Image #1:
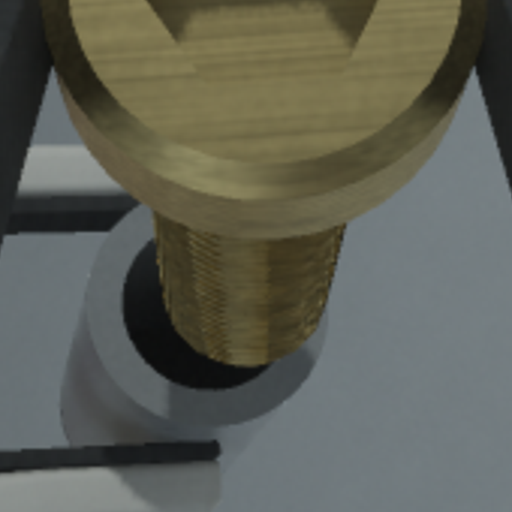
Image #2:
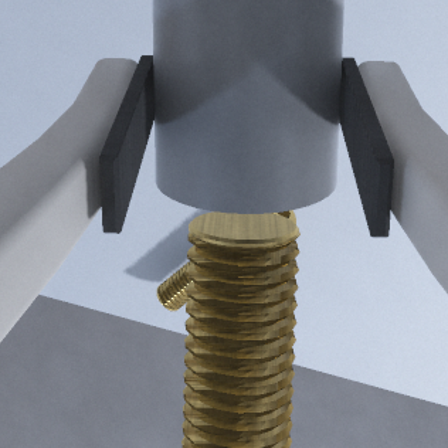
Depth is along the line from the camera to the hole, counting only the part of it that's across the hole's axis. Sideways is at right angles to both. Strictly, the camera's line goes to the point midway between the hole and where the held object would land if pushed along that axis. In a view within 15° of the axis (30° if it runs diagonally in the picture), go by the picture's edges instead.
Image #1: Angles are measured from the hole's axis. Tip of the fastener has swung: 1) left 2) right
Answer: 2
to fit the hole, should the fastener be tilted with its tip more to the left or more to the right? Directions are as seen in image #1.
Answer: left
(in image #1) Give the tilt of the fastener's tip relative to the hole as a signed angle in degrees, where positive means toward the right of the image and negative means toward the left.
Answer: +6°
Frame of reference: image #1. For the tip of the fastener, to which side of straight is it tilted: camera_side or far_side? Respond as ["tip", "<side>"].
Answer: ["tip", "far_side"]
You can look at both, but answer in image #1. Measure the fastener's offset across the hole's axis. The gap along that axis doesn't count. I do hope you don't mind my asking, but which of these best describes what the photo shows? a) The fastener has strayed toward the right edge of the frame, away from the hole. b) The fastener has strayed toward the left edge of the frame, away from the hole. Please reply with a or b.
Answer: a
